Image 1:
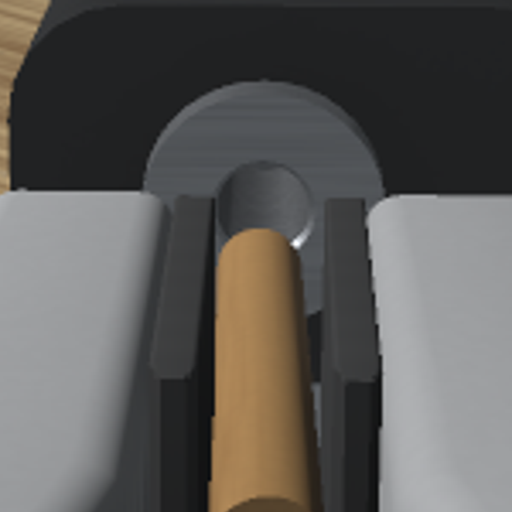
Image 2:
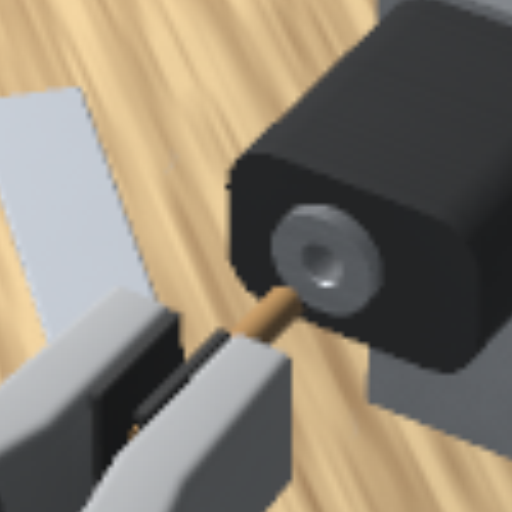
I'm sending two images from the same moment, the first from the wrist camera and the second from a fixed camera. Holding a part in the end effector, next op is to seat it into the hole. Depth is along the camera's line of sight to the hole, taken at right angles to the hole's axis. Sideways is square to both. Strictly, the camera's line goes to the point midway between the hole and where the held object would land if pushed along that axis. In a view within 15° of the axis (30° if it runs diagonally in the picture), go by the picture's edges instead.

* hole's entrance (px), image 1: (262,210)
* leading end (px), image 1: (259,268)
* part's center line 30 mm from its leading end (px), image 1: (265,473)
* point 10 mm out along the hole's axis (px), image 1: (261,264)
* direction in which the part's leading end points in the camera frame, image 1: [0.01, -0.28, 0.96]
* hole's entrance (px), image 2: (321,265)
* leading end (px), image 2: (286,302)
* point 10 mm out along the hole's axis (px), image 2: (284,302)
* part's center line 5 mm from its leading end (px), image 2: (268,320)
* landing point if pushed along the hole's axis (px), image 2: (320,268)
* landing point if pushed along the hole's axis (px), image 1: (260,219)
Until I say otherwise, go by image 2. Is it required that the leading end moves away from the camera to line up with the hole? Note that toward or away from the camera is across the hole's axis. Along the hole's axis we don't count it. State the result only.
no
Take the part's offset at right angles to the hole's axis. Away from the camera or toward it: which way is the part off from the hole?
away
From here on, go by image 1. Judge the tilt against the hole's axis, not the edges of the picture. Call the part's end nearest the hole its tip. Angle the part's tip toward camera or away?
toward
